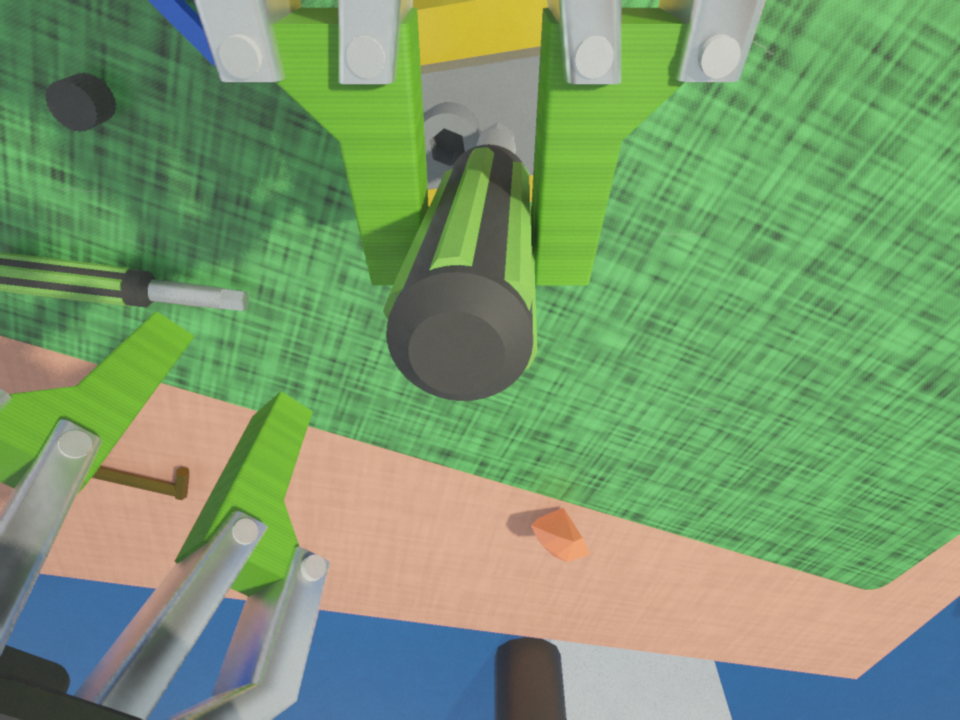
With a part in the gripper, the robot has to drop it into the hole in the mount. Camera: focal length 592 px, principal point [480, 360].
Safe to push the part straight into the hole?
Not yet. Tilt the part's rear end 3 degrees right and 5 degrees away from the camera, pivoting on its leading end. Twist it 8 degrees counterclockwise, as seen from its rear end. Shift the part 13.1 mm left and 3.1 mm away from the camera. Then push it straight in.

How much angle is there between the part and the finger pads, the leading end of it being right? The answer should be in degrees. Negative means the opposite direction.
4
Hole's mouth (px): [447, 147]
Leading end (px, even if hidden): [497, 141]
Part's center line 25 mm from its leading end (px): [493, 163]
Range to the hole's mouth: 16.8 cm
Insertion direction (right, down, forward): [0.02, -0.59, 0.80]
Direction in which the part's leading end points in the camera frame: [0.06, -0.52, 0.85]
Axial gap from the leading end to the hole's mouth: 0.5 mm
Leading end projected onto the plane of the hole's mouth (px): [497, 140]
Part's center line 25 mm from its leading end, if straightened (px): [498, 173]
